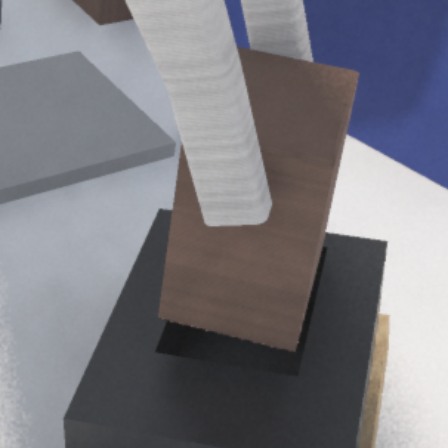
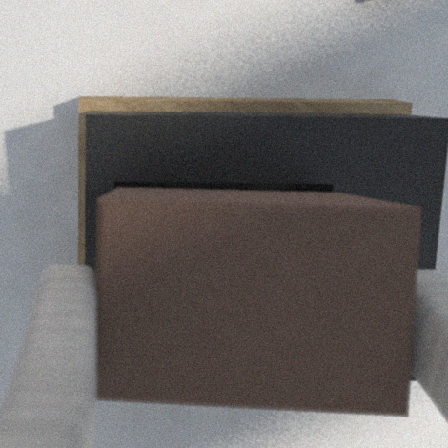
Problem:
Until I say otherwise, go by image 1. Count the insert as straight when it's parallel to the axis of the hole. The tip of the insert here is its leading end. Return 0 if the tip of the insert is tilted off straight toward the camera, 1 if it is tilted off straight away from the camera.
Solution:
0
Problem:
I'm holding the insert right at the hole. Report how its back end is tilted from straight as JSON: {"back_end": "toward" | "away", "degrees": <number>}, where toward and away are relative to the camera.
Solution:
{"back_end": "away", "degrees": 3}
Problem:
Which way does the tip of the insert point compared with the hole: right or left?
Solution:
Left
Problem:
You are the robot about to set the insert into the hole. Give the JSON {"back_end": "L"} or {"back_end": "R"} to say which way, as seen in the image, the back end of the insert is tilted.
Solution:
{"back_end": "R"}
